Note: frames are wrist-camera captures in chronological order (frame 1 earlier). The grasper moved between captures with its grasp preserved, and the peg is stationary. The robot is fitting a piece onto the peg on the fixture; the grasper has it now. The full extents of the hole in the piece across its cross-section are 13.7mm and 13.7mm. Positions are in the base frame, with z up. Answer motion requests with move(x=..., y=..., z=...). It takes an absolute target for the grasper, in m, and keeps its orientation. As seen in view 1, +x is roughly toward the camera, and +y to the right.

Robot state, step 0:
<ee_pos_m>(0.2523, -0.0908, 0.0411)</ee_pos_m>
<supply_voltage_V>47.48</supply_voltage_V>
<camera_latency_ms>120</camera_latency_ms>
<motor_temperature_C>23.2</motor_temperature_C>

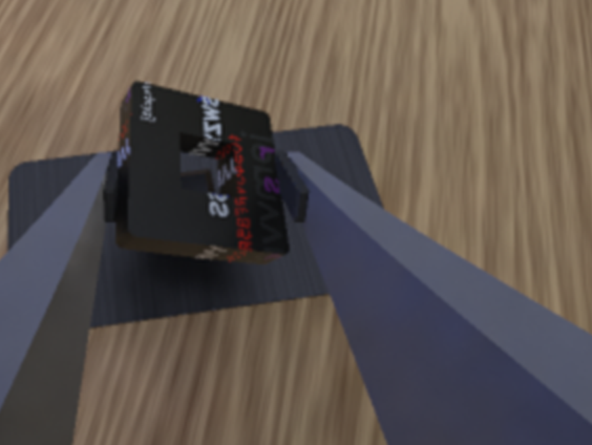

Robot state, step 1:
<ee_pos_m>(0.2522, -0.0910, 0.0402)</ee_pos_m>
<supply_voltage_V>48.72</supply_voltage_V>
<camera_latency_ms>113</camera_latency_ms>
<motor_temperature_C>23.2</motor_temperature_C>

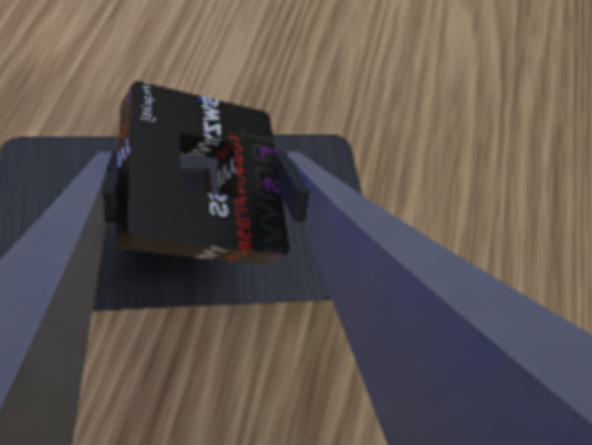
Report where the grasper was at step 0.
(0.2523, -0.0908, 0.0411)
